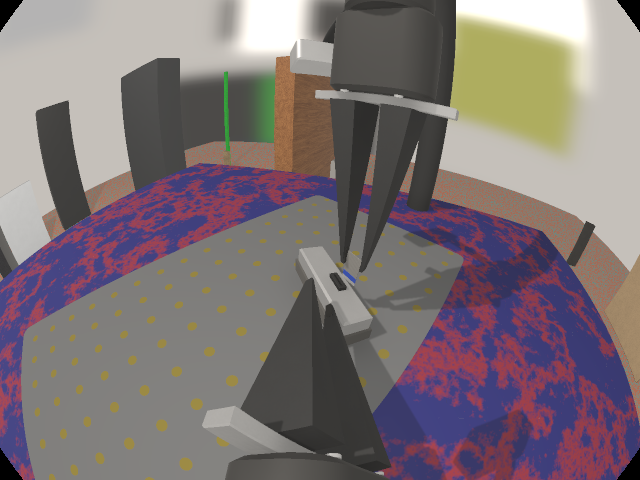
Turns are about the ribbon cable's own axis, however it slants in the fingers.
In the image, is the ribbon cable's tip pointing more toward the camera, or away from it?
away
